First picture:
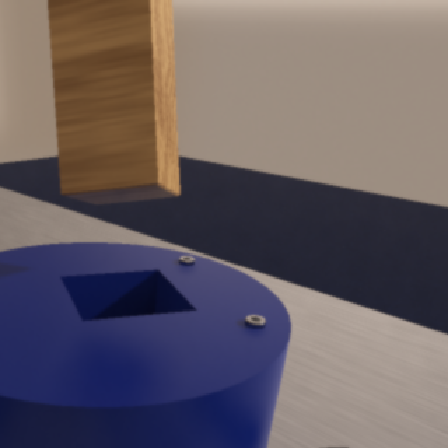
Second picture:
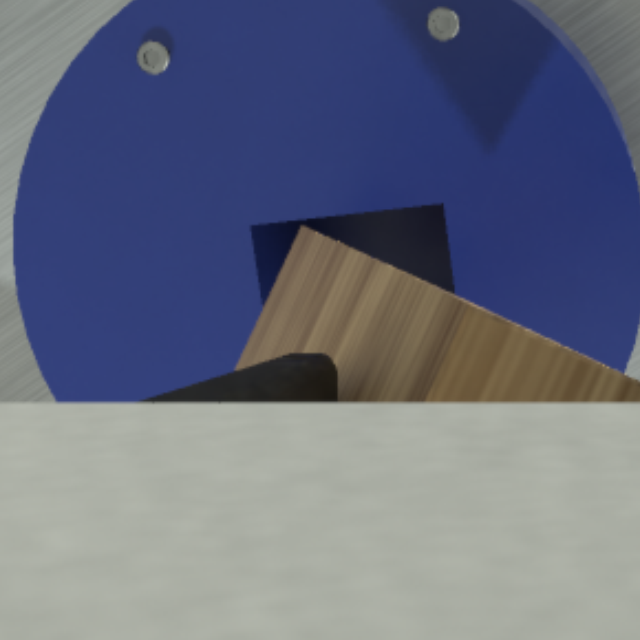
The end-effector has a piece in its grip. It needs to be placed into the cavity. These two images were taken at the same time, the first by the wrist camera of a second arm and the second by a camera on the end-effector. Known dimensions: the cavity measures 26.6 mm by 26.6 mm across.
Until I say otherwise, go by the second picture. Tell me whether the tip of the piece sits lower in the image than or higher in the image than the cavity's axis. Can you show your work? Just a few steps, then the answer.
Tip at (341, 336), cavity at (360, 309)
Gap along the axis ≈ 22.8 mm
Pushed straight in, it lands at (366, 303)
Its miss has a component of 6.5 px toward the top of the picture
Scale that way ≈ 7.15 px/mm
Offset = 6.5 / 7.15 = 0.9 mm
Final answer: higher
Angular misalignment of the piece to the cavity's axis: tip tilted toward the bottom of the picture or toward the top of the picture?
down
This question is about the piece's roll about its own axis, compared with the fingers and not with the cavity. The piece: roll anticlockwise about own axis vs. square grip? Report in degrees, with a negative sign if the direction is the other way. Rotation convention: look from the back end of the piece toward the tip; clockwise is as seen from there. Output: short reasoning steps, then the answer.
Across its tip, its midline runs from (307, 410) to (375, 262)
Square in the fingers, that would run from (343, 416) to (340, 255)
So it's rolled about 26° clockwise
Final answer: -26
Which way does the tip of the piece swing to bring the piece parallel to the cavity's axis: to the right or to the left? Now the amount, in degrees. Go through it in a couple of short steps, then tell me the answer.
Tip at (341, 336)
30 mm back along its center line: (403, 379)
If it were straight, that would be at (300, 392)
The difference has a component of 100.9 px to the right
At about 9.33 px/mm, that's 100.9 / 9.33 = 10.8 mm
Its back end leans asin(10.8 / 30) = 21° that way, so its tip points to the left
Final answer: right, 21 degrees
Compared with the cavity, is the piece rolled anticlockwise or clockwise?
clockwise
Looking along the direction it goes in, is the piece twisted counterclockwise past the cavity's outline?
No.
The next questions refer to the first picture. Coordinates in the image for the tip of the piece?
(123, 196)
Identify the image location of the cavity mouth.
(124, 292)
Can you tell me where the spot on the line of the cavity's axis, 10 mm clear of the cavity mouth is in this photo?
(126, 252)
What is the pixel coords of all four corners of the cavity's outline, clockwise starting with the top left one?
(60, 276), (158, 269), (197, 310), (82, 321)
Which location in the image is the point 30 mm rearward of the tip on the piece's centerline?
(115, 51)
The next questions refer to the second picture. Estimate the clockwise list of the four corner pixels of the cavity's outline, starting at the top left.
(250, 225), (443, 203), (468, 392), (278, 413)
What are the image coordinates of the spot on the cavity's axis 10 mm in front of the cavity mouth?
(349, 323)
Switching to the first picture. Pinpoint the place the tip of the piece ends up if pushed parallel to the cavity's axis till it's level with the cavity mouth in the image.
(120, 291)
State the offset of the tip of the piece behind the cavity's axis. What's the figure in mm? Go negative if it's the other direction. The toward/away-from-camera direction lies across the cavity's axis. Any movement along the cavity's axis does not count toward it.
0.7
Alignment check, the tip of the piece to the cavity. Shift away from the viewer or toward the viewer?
toward
